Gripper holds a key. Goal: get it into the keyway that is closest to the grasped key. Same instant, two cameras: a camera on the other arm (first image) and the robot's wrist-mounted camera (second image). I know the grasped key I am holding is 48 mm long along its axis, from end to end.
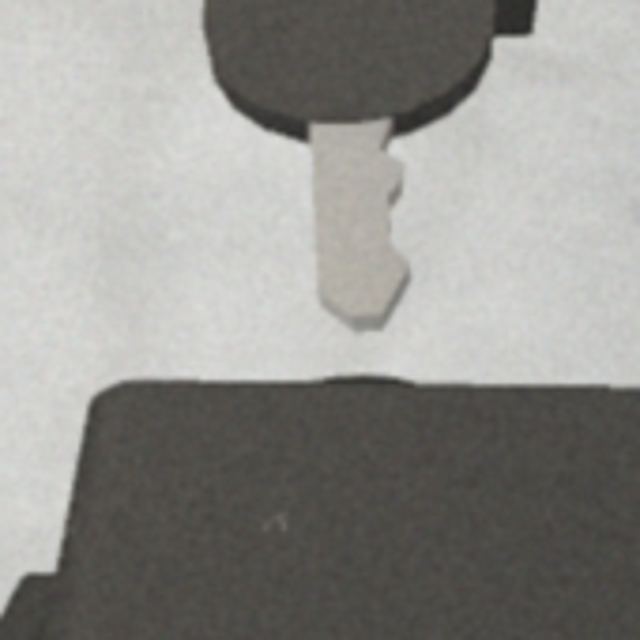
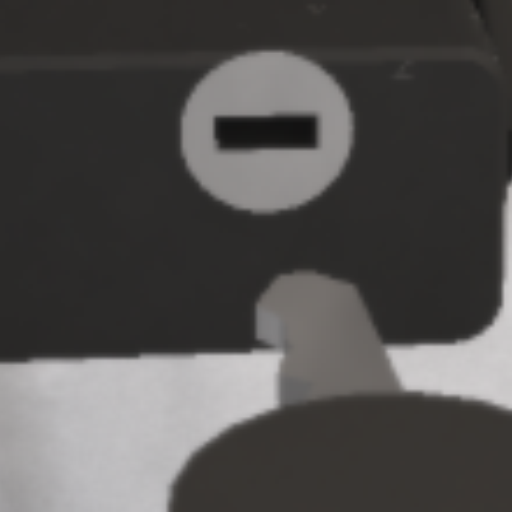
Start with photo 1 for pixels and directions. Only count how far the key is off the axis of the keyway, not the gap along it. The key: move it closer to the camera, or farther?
Closer
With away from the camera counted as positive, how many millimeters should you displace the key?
-7.9 mm
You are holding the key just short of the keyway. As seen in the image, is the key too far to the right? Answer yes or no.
No
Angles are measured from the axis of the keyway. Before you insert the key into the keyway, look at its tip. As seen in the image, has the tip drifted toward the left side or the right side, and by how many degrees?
The right side, 7 degrees
